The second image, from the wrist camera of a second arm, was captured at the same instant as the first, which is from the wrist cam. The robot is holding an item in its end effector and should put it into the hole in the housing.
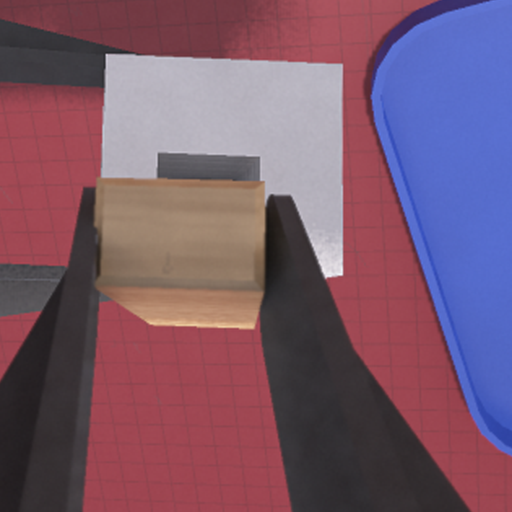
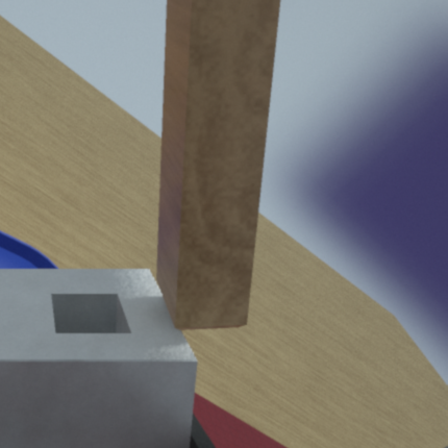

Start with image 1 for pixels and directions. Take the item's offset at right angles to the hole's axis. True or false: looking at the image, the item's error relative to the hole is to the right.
False
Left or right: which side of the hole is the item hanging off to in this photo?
left
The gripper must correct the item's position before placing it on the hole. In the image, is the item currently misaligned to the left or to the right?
To the left
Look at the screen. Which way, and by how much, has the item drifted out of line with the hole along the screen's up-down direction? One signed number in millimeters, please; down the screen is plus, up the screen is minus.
+17 mm
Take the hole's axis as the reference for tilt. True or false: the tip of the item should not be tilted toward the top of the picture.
False
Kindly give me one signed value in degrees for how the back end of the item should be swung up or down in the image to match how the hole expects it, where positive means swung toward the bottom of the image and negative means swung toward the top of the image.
+3.3°
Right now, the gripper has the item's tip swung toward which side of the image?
Right
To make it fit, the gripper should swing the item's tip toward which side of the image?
Left
